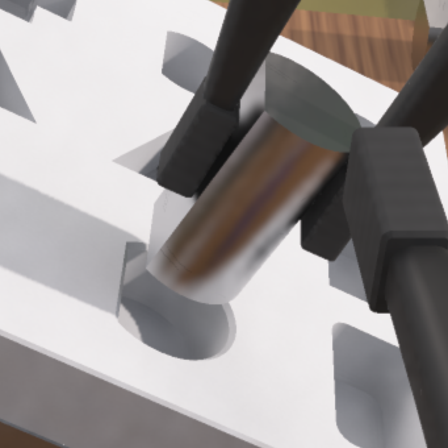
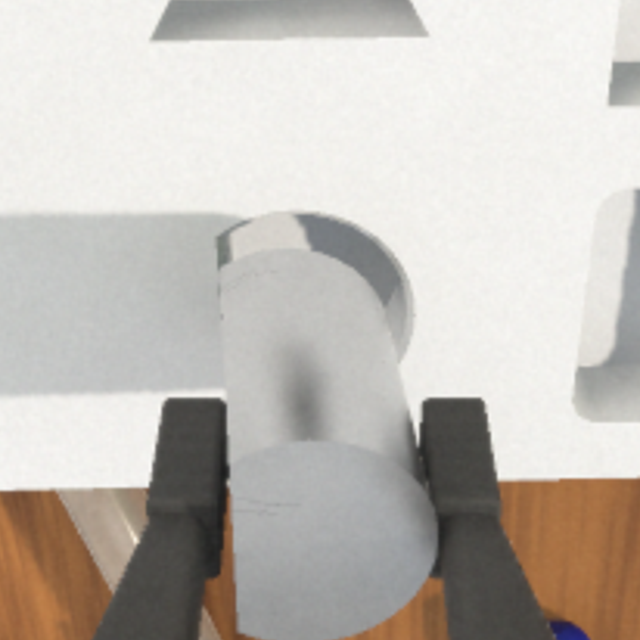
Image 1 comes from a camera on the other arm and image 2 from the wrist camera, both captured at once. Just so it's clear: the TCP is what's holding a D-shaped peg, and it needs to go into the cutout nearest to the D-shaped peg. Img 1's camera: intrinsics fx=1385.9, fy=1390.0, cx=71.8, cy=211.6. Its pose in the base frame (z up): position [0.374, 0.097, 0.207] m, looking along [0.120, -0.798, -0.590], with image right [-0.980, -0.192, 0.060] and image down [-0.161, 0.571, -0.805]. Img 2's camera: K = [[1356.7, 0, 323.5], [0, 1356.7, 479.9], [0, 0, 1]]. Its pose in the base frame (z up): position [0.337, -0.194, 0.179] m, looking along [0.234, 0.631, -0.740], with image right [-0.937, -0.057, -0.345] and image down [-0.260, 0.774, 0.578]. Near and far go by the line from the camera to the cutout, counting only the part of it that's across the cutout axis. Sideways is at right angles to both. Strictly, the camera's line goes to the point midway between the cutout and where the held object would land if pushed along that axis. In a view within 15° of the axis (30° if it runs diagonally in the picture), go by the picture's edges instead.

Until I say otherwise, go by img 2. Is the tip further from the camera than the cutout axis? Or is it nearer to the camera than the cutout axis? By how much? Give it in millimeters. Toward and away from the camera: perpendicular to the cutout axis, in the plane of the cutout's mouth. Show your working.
Img 2: tip at [283, 344], cutout at [296, 318]
Img 1: tip at [183, 252], cutout at [166, 299]
Let g be the gap along the axis, d the offset away from img 2's camera, and s the offset to the right in img 2
s ≈ -1.6 mm
In img 2 it looks 3.0 mm out along the axis: 0.51 g + 0.86 d + 0.01 s = 3.0
In img 1 it looks 8.9 mm out along the axis: 0.81 g - 0.56 d + 0.16 s = 8.9
Solving: g = 9.7 mm, d = -2.3 mm
Answer: nearer, 2.3 mm
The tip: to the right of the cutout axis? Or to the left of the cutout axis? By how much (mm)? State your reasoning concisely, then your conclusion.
Tip at [283, 344], cutout at [296, 318]
Gap along the axis ≈ 9.7 mm
Pushed straight in, it lands at [284, 302]
Its miss has a component of 12.8 px to the left
Scale that way ≈ 8.07 px/mm
Offset = 12.8 / 8.07 = 1.6 mm
Answer: left, 1.6 mm
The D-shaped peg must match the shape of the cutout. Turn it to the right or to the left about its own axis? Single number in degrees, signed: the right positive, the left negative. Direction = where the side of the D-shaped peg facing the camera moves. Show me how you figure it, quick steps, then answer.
Across its tip, its midline runs from [200, 348] to [366, 340]
Matched to the cutout, that would run from [200, 348] to [366, 339]
So it's rolled about 1° to the right
Answer: -1
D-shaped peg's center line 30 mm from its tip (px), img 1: [275, 133]
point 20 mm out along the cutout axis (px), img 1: [217, 223]
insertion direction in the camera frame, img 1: [-0.42, 0.71, 0.57]
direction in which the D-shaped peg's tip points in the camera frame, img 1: [-0.48, 0.69, 0.55]
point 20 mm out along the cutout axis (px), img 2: [297, 410]
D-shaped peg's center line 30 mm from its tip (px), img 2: [302, 498]
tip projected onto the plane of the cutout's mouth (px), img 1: [159, 288]
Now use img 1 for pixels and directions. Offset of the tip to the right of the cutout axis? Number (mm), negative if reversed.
-2.1
